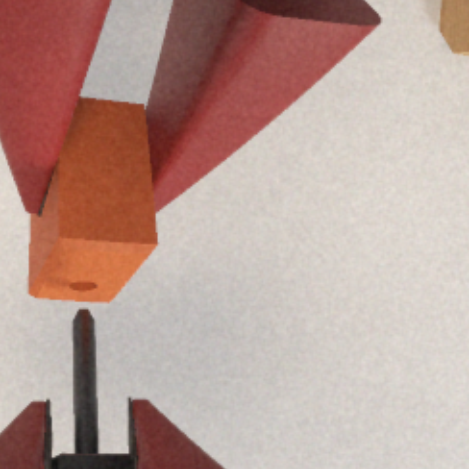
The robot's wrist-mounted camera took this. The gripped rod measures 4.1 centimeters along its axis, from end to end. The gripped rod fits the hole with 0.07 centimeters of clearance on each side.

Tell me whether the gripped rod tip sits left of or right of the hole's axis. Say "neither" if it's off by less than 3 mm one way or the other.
neither
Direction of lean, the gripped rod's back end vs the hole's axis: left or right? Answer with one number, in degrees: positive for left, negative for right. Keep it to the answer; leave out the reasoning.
0
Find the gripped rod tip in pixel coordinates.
(83, 309)
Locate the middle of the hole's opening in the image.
(83, 286)
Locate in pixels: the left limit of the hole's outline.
(68, 286)
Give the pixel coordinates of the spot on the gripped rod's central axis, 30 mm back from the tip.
(86, 452)
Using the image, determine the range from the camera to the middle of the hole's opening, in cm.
14.6 cm
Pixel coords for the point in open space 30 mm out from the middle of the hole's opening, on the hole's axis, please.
(86, 426)
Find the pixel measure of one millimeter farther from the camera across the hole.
1.7
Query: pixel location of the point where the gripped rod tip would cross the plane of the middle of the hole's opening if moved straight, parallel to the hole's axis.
(83, 286)
